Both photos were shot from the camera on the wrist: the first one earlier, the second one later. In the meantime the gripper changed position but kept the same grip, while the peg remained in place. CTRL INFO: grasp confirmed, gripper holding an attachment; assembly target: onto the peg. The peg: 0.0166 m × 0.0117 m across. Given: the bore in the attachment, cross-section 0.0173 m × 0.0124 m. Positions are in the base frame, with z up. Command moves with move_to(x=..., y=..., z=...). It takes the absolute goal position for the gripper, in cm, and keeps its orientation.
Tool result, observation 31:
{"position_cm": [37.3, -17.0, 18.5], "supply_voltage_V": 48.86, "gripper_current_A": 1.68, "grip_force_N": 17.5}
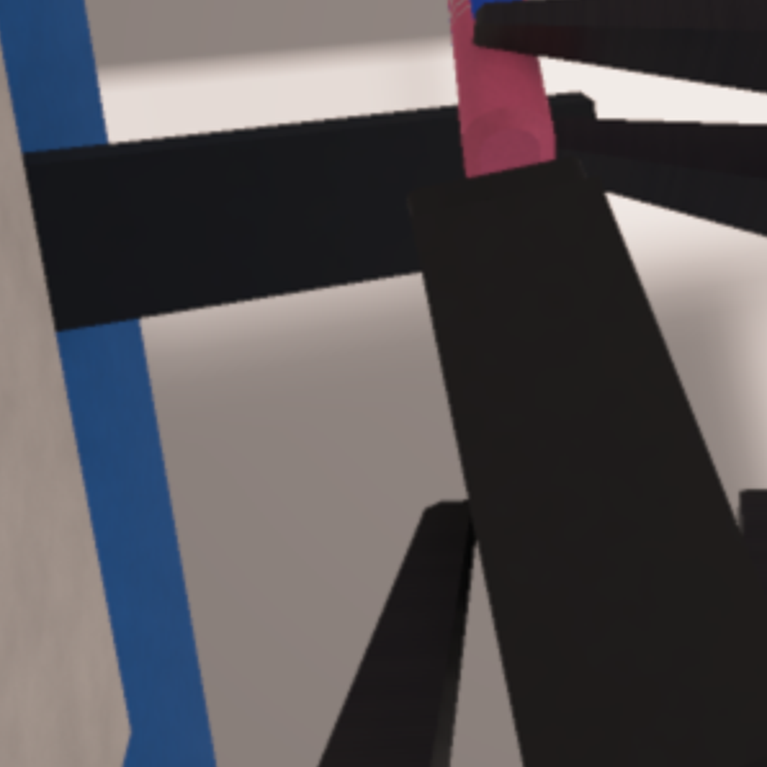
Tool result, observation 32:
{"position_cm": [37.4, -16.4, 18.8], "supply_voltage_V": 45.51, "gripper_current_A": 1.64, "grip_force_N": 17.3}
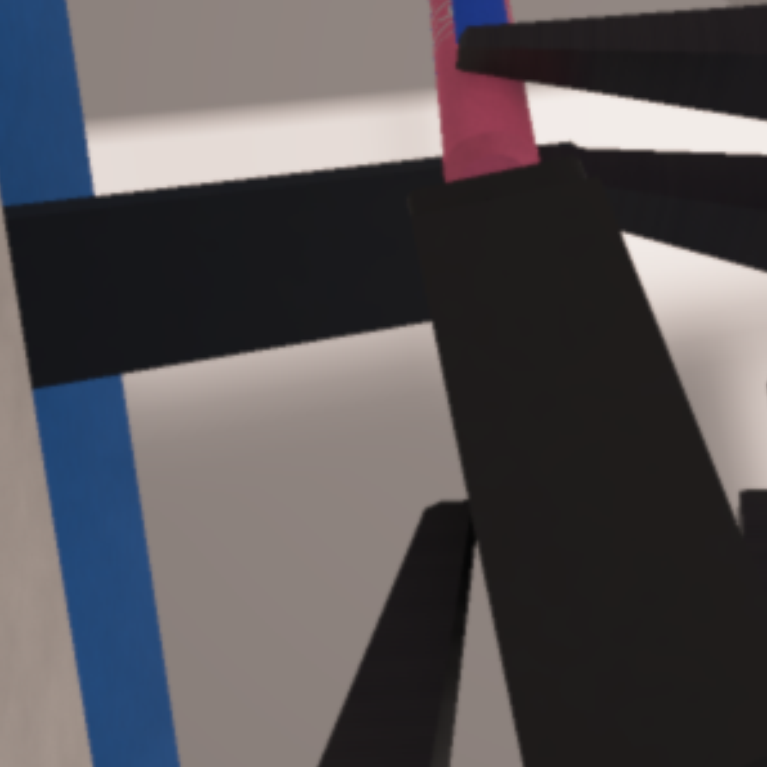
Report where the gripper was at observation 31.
[37.3, -17.0, 18.5]
